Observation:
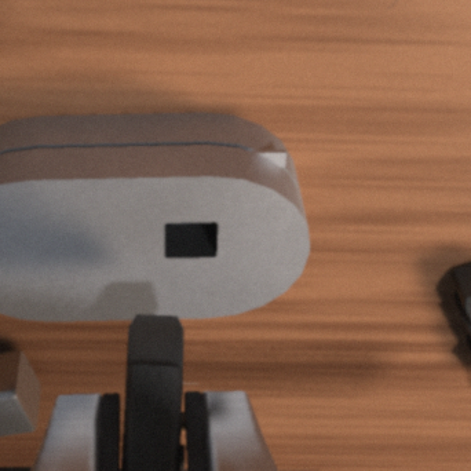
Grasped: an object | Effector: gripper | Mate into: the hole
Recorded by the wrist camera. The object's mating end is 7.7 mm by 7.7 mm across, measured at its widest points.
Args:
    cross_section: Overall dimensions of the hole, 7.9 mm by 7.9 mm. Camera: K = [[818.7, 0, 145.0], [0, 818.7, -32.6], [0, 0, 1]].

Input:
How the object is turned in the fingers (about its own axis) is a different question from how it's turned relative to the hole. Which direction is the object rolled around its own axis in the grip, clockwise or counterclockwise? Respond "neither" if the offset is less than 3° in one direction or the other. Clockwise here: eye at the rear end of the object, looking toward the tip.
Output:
neither

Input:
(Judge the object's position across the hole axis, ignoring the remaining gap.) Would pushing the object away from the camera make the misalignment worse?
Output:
Yes

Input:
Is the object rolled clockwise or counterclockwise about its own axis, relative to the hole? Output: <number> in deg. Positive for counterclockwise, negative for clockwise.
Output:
0

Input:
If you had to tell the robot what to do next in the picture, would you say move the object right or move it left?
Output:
I'd say move it right.

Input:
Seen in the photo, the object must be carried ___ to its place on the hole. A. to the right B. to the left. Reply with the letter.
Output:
A

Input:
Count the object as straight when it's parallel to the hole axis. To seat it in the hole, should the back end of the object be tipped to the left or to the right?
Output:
right

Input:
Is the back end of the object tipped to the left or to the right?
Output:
left

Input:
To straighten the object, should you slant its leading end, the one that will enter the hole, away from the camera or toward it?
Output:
away

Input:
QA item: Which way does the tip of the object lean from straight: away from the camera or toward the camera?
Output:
The tip leans 20° toward the camera.
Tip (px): [157, 320]
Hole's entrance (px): [191, 240]
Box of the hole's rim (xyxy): [164, 221, 218, 258]
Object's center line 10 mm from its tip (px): [154, 398]
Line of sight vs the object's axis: 76°
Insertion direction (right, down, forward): [-0.01, -0.53, 0.85]
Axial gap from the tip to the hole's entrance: 9 mm
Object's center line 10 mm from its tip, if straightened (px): [158, 388]
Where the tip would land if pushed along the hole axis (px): [155, 265]
